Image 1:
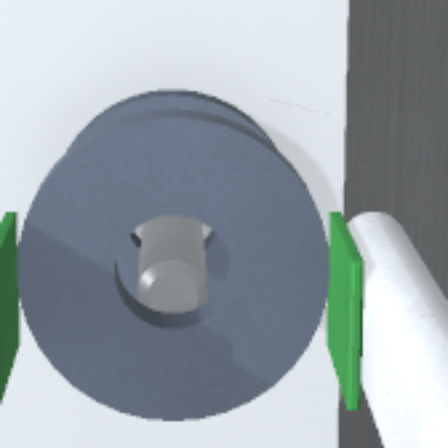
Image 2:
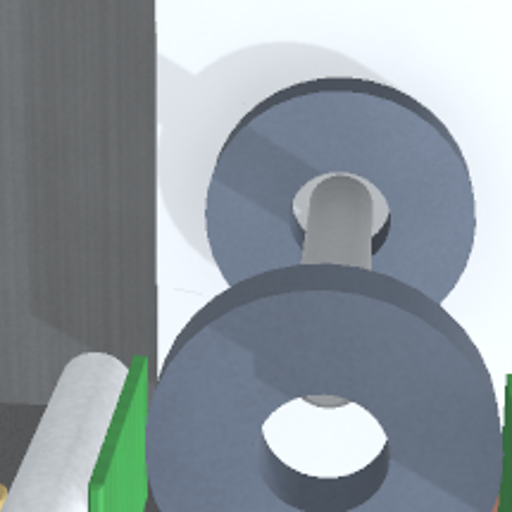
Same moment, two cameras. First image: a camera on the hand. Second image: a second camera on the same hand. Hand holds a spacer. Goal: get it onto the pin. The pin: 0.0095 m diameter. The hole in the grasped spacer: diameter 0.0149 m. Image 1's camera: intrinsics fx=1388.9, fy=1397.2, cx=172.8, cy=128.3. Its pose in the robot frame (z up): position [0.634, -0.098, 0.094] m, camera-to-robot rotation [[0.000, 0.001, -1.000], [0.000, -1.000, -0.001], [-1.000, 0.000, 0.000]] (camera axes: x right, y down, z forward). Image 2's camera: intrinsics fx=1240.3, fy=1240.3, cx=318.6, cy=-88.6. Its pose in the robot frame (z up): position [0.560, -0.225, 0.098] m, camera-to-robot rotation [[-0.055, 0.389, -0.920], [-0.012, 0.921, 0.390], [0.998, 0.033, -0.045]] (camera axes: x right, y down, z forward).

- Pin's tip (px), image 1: (172, 297)
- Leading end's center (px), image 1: (173, 258)
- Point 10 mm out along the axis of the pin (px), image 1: (172, 322)
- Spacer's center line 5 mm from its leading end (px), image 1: (173, 269)
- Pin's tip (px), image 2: (327, 378)
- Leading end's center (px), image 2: (325, 420)
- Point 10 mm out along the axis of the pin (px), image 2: (323, 431)
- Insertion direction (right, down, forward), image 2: [0.05, -0.21, 0.98]
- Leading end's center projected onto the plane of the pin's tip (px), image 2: (325, 419)
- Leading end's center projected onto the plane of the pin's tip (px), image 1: (173, 258)
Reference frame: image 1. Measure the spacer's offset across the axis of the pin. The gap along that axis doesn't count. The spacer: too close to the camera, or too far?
Too close
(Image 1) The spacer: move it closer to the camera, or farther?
Farther
